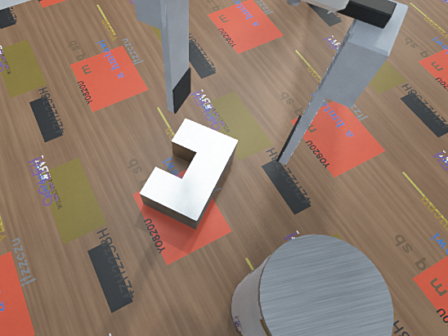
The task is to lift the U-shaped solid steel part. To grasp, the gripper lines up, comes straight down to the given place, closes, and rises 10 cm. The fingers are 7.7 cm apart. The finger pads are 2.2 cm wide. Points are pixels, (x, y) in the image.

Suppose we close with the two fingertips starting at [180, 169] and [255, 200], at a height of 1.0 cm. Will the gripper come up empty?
No.
